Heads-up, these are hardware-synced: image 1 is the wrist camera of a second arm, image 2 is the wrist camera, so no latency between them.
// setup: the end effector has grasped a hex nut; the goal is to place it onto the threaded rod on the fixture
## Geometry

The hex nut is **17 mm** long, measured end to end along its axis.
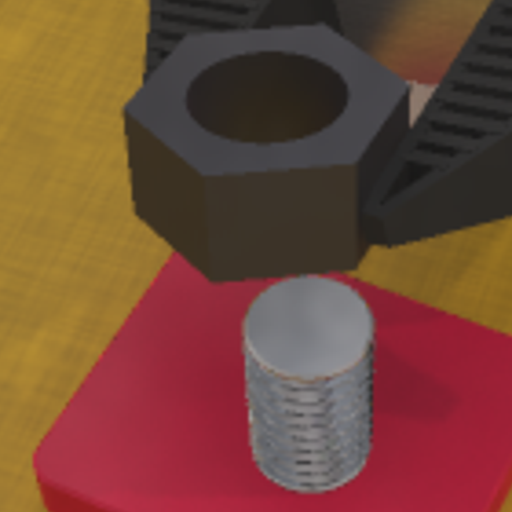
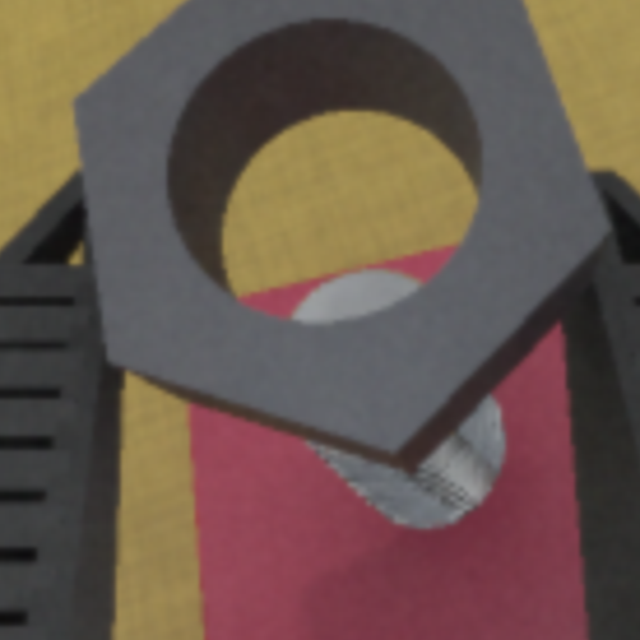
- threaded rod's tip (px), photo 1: (308, 324)
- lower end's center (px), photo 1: (271, 203)
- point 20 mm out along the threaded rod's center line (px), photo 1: (306, 234)
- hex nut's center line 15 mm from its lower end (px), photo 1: (267, 109)
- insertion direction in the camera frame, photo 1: [0.02, 0.56, 0.83]
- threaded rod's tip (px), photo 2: (366, 358)
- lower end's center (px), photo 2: (350, 232)
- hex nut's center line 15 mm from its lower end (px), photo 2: (324, 170)
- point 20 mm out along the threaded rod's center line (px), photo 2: (313, 281)
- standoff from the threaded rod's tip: 25.0 mm
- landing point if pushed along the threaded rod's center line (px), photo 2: (410, 338)
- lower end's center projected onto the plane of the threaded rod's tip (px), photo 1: (277, 318)

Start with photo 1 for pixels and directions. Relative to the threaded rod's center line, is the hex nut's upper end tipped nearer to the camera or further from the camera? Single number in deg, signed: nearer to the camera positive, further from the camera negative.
-11

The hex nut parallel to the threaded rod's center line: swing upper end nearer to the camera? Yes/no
yes

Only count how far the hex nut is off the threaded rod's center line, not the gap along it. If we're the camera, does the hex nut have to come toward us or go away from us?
toward us

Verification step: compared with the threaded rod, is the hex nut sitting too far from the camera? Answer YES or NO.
YES

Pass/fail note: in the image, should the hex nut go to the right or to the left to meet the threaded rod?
To the right

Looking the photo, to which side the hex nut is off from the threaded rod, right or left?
Left

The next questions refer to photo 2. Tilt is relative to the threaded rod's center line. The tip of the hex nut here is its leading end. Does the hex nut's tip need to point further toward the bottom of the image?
Yes

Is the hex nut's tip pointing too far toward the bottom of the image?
No

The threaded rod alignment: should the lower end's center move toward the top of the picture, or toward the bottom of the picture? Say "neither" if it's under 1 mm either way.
down

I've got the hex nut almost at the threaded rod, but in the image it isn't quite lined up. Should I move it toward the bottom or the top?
bottom
